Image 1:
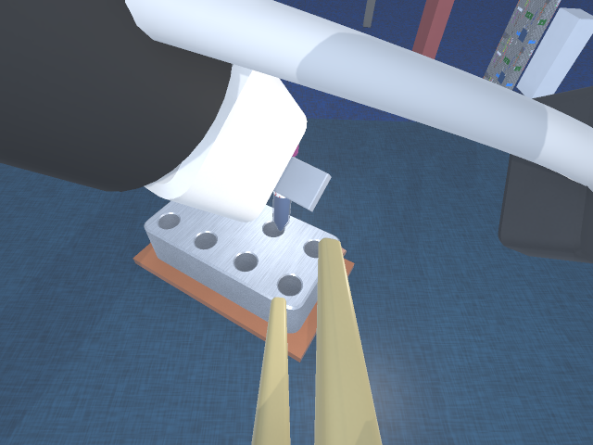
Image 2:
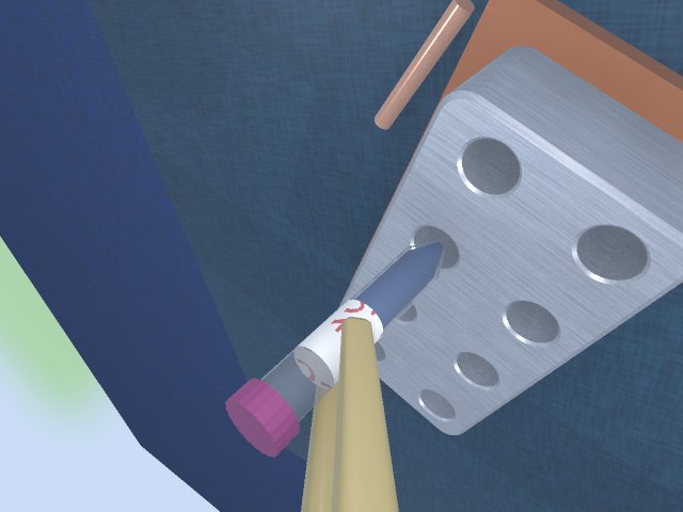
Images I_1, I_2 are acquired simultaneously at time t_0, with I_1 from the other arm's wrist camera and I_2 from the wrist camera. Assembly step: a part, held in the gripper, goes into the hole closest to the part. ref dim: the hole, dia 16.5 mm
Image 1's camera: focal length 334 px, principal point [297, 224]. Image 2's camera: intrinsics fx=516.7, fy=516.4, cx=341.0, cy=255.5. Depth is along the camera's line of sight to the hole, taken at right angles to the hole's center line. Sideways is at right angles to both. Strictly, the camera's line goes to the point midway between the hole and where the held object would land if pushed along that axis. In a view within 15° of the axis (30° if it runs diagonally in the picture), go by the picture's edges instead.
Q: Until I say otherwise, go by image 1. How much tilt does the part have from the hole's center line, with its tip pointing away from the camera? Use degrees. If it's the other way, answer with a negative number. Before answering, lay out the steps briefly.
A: Tip at [280, 230]
30 mm back along its center line: [282, 201]
If it were straight, that would be at [280, 202]
The difference has a component of 0.7 px farther from the camera
At about 0.98 px/mm, that's 0.7 / 0.98 = 0.7 mm
Its rear end leans asin(0.7 / 30) = 1° that way, so its tip points closer to the camera
So: -1
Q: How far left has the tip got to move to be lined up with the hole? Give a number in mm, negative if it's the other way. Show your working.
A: Tip at [280, 230], hole at [273, 228]
Gap along the axis ≈ 3.5 mm
Pushed straight in, it lands at [280, 233]
Its miss has a component of 6.8 px right
Scale that way ≈ 1.27 px/mm
Offset = 6.8 / 1.27 = 5.4 mm
So: 5.4
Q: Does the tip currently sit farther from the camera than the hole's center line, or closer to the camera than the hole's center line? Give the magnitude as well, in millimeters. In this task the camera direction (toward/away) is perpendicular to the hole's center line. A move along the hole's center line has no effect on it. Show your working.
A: Image 1: tip at [280, 230], hole at [273, 228]
Image 2: tip at [440, 244], hole at [434, 249]
Let g be the gap along the axis, d the offset away from image 1's camera, and s the offset to the right in image 1
s ≈ 5.4 mm
In image 1 it looks -1.4 mm out along the axis: 0.66 g + 0.75 d - 0.01 s = -1.4
In image 2 it looks 0.5 mm across the axis (right is positive): -0.78 d - 0.62 s = 0.5
Solving: g = 3.6 mm, d = -4.9 mm
So: 4.9 mm closer
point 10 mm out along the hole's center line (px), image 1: [273, 220]
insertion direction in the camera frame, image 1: [-0.05, 0.67, 0.74]
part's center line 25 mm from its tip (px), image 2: [394, 289]
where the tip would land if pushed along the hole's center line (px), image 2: [446, 238]
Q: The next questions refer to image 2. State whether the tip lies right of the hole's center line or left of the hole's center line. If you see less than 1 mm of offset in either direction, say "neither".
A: neither
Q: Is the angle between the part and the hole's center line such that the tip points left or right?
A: right
